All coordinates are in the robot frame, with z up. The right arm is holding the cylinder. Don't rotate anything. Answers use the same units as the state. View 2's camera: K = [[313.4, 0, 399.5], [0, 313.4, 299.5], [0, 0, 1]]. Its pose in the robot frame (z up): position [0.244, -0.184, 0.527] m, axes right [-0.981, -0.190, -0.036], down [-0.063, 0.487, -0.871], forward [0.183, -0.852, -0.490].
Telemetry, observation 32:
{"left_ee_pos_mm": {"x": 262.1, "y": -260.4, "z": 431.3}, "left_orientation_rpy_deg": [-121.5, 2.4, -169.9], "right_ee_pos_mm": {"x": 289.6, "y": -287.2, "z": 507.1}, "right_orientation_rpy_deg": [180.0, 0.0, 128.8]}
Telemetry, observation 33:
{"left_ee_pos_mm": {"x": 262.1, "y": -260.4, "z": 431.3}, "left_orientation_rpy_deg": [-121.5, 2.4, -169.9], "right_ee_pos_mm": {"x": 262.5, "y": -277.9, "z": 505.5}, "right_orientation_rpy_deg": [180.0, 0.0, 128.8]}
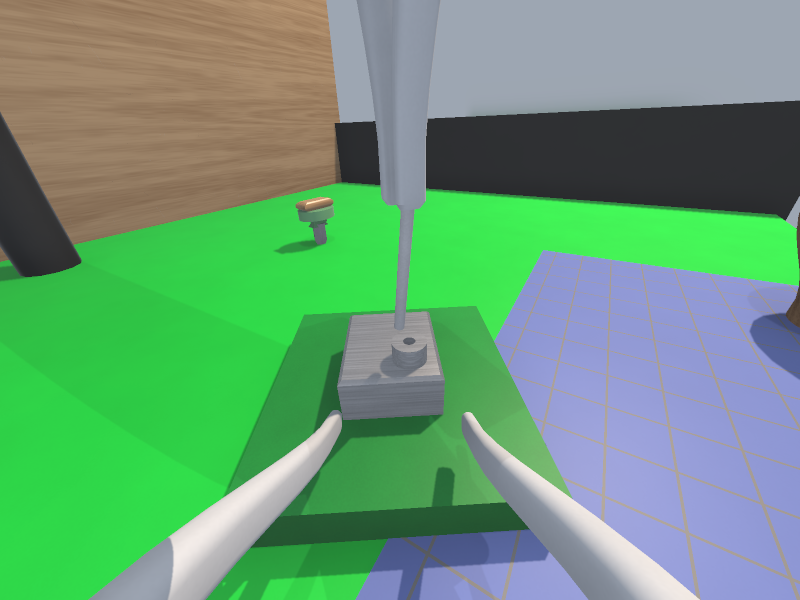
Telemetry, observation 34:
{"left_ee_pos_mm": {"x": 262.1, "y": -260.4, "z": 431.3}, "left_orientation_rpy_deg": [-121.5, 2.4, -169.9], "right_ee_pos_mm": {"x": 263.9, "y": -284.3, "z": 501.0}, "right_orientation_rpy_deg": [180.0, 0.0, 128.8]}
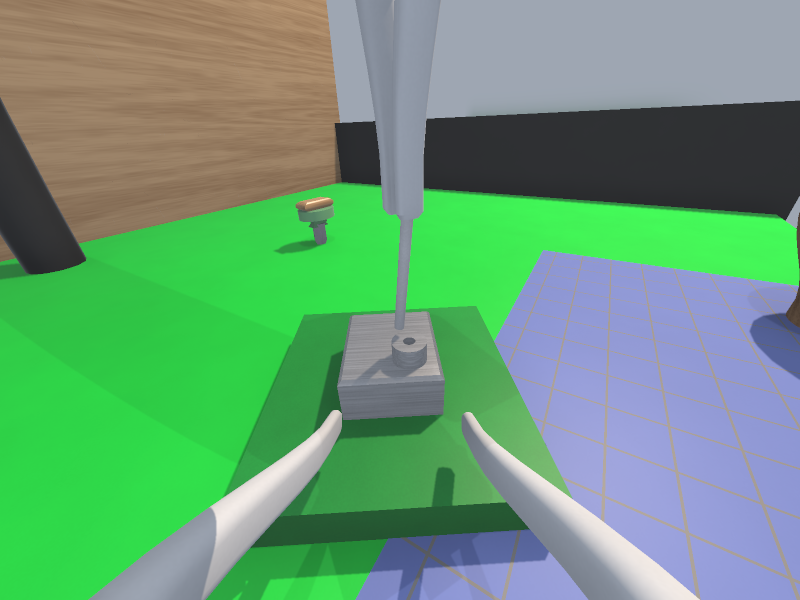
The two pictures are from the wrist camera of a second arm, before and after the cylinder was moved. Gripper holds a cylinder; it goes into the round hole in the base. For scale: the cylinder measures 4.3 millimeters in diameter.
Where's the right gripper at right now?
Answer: {"x": 263.9, "y": -284.3, "z": 501.0}
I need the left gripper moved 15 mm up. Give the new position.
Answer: {"x": 262.1, "y": -260.4, "z": 446.3}
